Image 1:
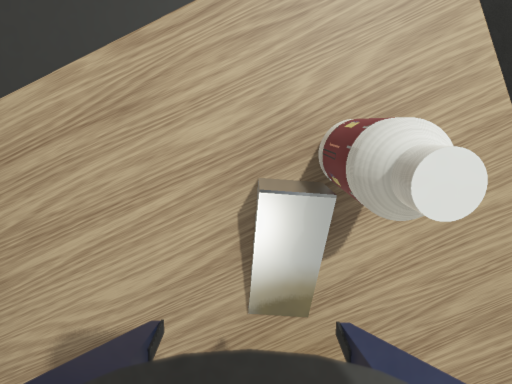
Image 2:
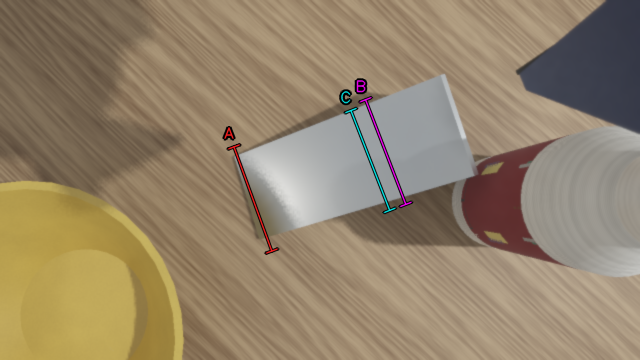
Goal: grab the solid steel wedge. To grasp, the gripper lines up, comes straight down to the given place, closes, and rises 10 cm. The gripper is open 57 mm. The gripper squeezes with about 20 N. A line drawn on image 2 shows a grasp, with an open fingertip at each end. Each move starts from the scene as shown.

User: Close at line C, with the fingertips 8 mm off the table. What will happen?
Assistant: It's held firmly, and lifts cleanly.

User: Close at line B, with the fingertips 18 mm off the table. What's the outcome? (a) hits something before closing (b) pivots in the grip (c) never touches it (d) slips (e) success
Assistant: e
